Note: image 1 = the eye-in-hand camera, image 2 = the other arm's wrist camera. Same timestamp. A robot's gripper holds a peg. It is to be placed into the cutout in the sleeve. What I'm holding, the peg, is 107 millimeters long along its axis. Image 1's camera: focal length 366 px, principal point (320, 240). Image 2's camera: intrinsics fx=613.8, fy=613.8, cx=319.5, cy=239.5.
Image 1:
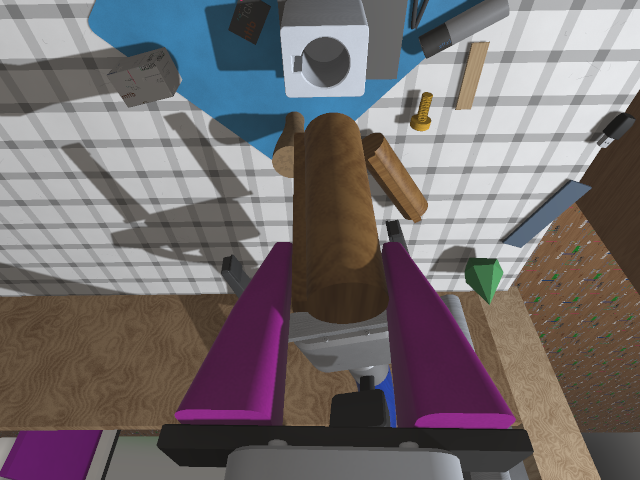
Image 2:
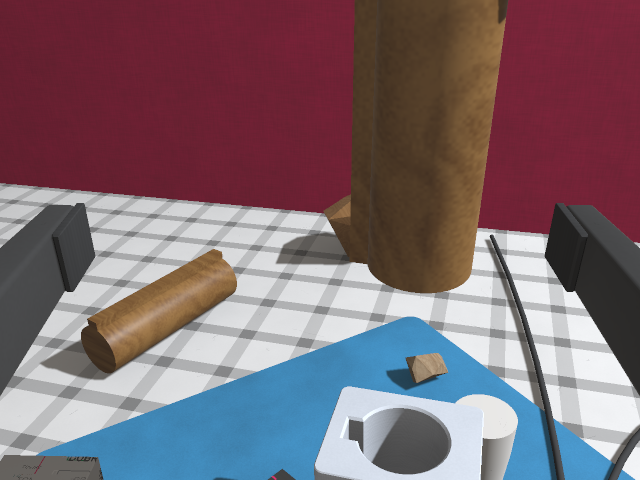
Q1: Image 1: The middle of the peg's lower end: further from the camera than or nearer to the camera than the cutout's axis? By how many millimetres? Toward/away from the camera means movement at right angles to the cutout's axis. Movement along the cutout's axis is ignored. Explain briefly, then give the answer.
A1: Image 1: leading end at (332, 137), cutout at (324, 64)
Image 2: leading end at (418, 264), cutout at (402, 437)
Let g be the gap along the axis, d the offset away from image 1's camera, and s the offset to the right in image 1
s ≈ 2.8 mm
In image 1 it looks 38.0 mm out along the axis: 0.38 g + 0.92 d - 0.01 s = 38.0
In image 2 it looks 51.9 mm out along the axis: 0.72 g - 0.69 d - 0.05 s = 51.9
Solving: g = 80.2 mm, d = 8.2 mm
Answer: further, 8.2 mm

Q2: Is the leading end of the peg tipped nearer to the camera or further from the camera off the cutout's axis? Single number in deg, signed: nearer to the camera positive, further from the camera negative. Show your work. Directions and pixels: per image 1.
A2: If it were straight, the peg would be seen about 33° from end-on
It's seen about 36° from end-on
Its rear end leans 36 - 33 = 3° further from the camera, so its leading end points nearer to the camera
Answer: 3
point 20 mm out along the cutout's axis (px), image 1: (325, 76)
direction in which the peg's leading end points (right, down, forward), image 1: [-0.03, -0.78, 0.63]
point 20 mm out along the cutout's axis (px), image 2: (405, 396)
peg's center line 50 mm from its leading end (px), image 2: (432, 107)
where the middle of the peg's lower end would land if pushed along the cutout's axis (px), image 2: (408, 453)
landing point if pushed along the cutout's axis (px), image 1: (329, 75)

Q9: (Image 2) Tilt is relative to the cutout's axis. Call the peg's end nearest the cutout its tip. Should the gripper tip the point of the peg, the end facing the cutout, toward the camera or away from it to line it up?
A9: Toward the camera

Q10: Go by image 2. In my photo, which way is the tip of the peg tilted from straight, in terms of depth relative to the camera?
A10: Away from the camera
